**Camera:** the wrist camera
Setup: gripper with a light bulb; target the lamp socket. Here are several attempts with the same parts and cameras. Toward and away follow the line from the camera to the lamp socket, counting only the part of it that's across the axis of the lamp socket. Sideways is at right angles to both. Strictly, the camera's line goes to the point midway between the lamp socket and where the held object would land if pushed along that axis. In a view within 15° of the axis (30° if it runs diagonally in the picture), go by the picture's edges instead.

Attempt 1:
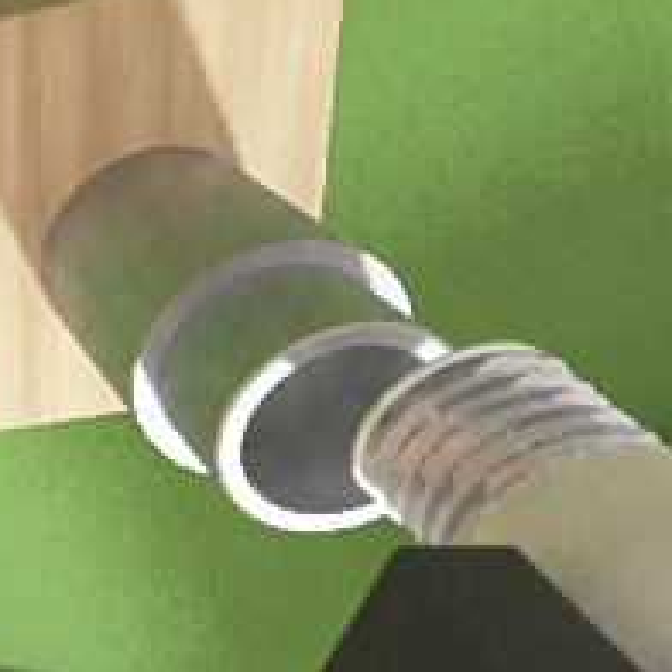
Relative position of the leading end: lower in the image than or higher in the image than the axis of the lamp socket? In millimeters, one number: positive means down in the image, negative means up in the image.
-5.4

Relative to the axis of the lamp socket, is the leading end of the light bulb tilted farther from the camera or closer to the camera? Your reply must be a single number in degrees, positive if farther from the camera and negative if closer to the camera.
-11

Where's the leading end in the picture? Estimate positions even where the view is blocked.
[450, 420]

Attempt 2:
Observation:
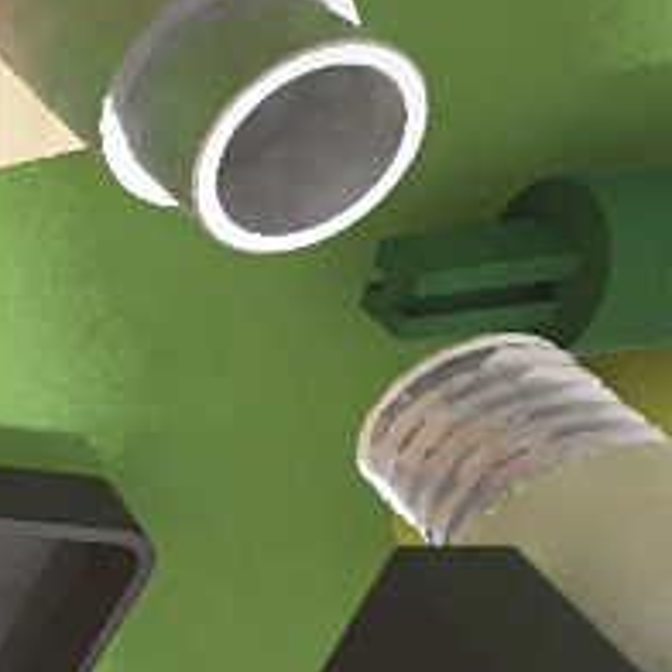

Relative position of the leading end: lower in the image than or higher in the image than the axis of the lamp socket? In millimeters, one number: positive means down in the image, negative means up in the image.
+6.8

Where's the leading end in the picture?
[457, 411]

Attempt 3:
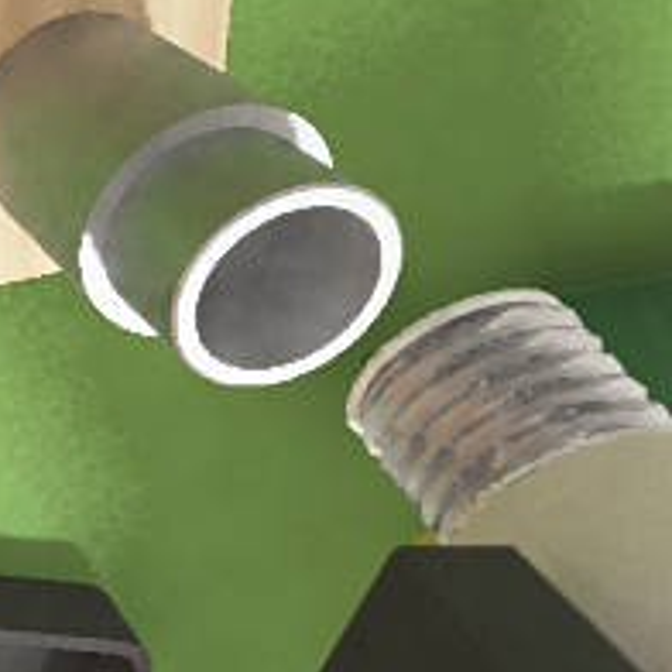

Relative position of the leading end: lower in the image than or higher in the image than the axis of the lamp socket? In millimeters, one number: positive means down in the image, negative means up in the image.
-2.8

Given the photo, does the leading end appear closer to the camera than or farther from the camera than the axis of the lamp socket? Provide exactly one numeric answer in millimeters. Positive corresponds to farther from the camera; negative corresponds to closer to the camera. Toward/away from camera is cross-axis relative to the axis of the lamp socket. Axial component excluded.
-4.2

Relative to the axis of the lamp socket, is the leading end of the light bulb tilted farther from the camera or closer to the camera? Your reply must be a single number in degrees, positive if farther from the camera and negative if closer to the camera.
-12

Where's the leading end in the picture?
[449, 362]

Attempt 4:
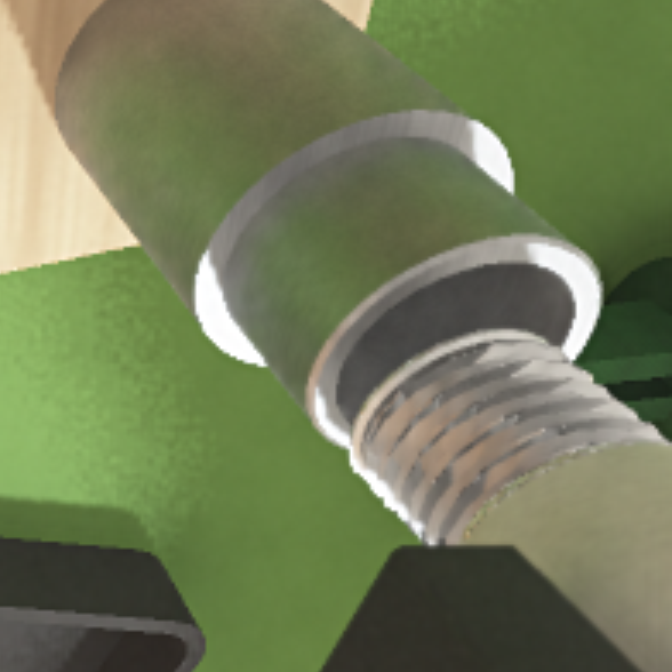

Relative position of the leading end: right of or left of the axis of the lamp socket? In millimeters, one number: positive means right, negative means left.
-2.3

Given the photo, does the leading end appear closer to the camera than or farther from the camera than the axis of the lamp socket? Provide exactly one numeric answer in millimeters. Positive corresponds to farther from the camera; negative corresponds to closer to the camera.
+1.9

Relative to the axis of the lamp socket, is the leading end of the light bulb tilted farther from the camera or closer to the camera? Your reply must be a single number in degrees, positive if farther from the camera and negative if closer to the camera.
0

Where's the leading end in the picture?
[448, 407]

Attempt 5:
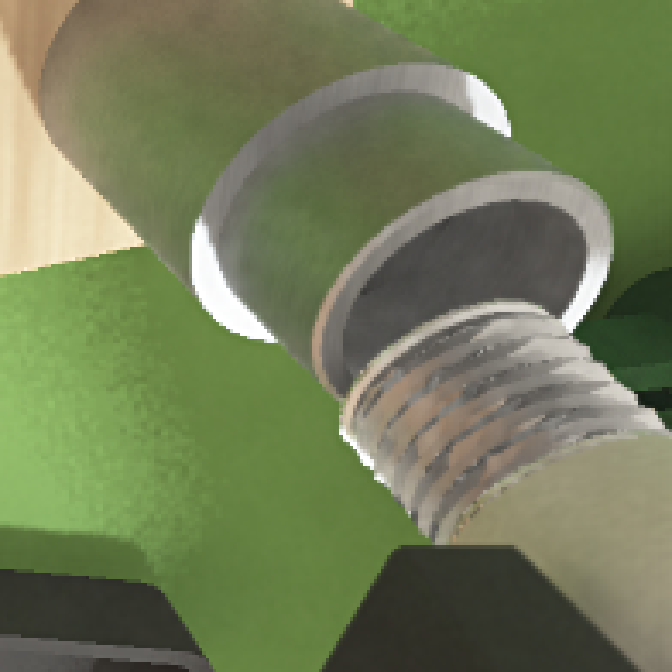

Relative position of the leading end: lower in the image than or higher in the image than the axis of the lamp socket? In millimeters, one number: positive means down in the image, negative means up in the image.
+4.0

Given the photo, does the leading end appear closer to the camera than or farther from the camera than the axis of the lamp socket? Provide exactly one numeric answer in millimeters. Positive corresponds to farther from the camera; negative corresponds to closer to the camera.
+2.7

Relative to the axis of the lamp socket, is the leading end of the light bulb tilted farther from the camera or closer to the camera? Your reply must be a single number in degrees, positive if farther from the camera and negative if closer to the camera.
-9

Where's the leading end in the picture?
[441, 375]

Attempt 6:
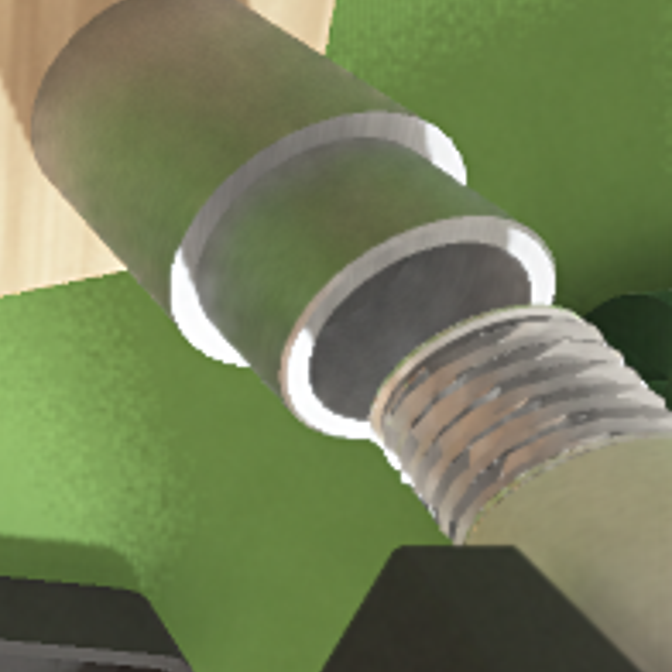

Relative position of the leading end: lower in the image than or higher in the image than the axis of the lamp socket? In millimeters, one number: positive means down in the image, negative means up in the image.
-0.3

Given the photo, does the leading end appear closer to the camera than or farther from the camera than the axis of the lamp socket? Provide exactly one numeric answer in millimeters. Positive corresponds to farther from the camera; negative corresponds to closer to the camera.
+0.1

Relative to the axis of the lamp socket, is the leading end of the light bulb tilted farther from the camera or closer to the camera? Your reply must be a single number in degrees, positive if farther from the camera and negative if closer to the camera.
-5

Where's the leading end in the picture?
[474, 379]

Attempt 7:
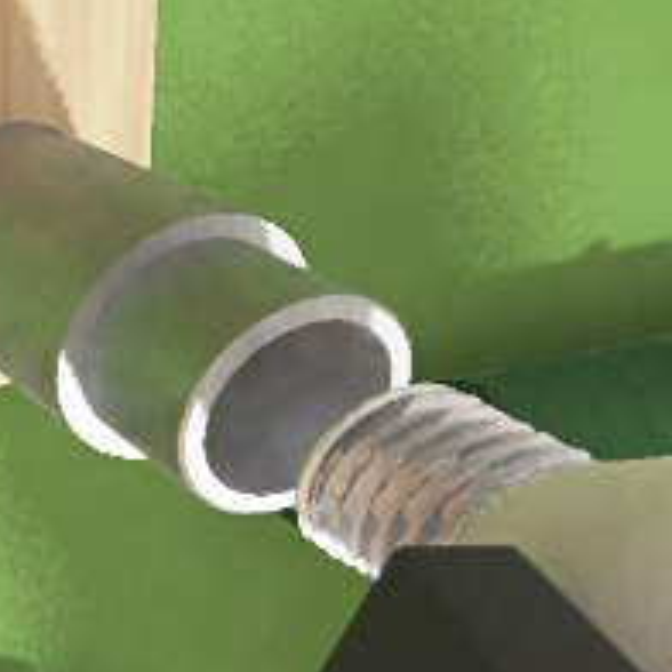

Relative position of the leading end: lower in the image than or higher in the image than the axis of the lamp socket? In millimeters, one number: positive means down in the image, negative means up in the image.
+0.1

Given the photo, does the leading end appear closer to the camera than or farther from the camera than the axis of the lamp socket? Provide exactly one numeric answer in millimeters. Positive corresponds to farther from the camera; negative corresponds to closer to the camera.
+1.7

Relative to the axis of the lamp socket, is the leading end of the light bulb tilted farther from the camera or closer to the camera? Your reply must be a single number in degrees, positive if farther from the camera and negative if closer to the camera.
0

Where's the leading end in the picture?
[381, 465]

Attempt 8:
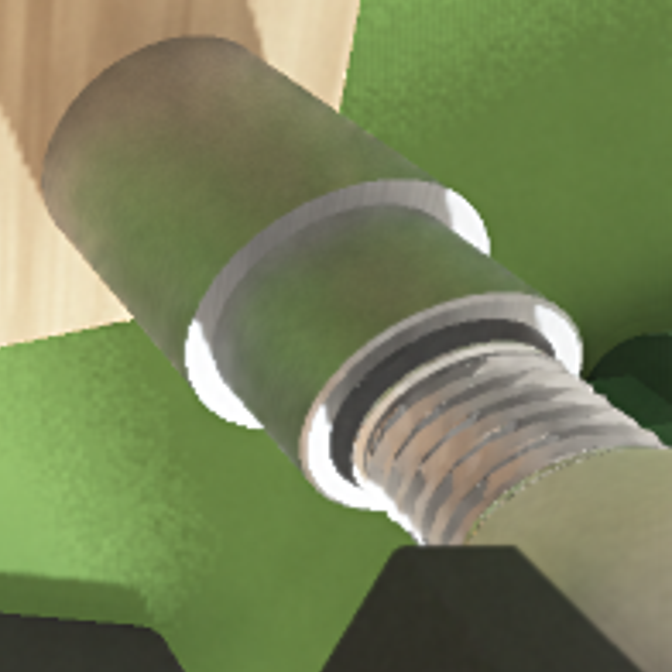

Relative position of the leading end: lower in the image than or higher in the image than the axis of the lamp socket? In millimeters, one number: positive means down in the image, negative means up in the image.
0.0

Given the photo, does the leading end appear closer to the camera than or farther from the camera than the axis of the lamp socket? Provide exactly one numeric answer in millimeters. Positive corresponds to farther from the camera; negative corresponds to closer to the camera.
0.0

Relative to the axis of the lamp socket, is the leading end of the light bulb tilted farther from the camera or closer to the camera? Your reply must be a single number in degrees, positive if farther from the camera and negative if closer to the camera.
0

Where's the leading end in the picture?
[450, 420]
